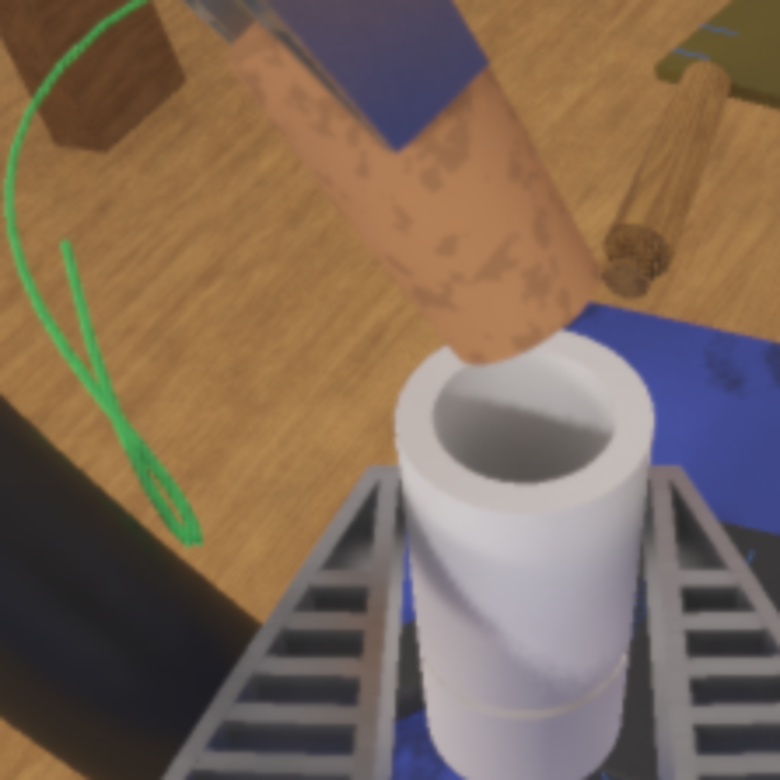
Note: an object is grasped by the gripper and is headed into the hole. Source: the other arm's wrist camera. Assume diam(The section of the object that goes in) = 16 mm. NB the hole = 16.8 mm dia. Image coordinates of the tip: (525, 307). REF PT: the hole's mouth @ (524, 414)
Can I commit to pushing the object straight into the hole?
No. Tilt the object's tail end 30° right and 12° toward the camera, pivoting on its tip. Then push it straight in.
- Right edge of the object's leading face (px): (599, 270)
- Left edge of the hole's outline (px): (432, 413)
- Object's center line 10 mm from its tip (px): (463, 214)
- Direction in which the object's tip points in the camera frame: [0.50, 0.73, 0.48]
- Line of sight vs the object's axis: 64°
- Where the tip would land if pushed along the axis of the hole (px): (525, 413)
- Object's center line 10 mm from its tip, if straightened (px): (525, 213)
